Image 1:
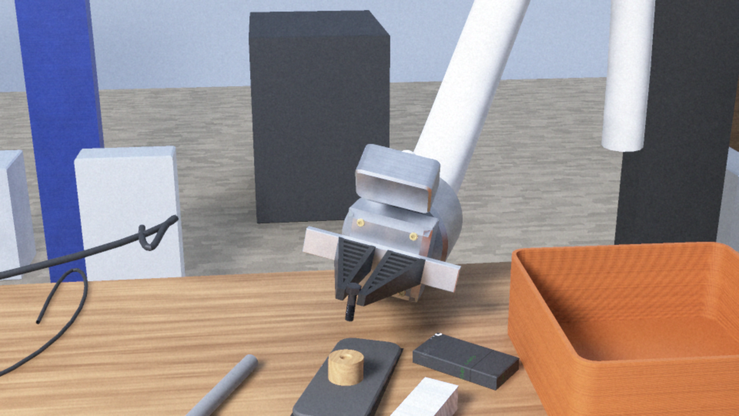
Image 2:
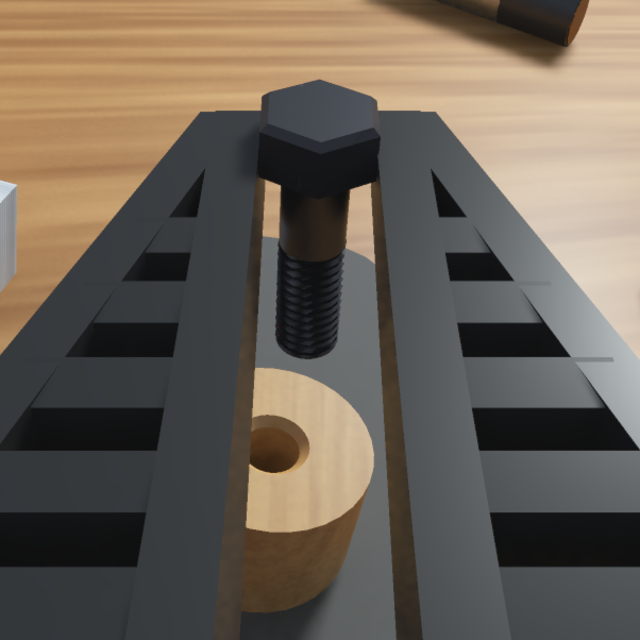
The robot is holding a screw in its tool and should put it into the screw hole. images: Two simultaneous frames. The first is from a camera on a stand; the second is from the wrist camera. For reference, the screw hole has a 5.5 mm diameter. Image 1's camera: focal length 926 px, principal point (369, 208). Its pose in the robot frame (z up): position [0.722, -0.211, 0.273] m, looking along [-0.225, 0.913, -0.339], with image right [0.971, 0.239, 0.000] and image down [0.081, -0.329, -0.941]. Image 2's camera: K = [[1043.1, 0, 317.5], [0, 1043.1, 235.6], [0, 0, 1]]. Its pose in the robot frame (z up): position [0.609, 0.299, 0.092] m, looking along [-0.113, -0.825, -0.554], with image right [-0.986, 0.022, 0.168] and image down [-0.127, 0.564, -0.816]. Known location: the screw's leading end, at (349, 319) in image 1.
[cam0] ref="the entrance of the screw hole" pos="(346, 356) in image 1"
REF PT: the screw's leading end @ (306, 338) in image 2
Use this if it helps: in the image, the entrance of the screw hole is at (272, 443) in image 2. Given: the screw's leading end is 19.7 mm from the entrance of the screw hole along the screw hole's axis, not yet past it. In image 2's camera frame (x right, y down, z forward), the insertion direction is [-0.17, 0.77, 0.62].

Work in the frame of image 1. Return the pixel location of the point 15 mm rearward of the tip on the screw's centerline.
(352, 295)
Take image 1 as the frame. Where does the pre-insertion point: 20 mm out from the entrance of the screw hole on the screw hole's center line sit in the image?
(346, 323)
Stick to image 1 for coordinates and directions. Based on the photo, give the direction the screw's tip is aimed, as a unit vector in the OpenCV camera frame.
[-0.13, 0.95, 0.30]
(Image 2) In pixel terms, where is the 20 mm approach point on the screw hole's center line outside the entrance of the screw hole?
(306, 286)
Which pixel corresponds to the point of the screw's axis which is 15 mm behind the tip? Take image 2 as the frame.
(315, 181)
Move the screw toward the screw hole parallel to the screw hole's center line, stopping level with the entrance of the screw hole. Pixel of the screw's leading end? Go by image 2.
(270, 494)
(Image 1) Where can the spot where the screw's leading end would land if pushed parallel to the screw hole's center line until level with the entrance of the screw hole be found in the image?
(348, 352)
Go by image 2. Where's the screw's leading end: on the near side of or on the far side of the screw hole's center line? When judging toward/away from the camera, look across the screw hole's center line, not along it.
Near side
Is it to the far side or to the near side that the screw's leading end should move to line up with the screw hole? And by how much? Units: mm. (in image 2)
Far side, 5.7 mm
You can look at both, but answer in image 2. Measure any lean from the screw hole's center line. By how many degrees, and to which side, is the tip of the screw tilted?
7° to the right
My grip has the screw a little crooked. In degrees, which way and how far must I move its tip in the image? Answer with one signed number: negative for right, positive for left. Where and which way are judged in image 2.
7°
